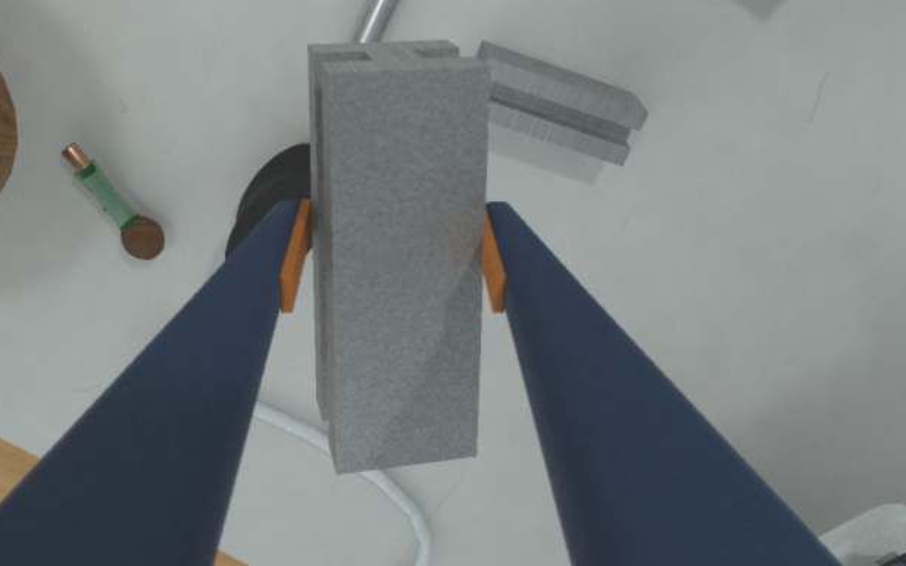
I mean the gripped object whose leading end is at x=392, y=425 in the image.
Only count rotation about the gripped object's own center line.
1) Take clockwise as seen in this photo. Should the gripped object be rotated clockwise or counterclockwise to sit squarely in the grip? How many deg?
12 deg clockwise
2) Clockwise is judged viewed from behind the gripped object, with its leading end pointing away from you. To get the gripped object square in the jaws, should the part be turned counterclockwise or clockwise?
Clockwise
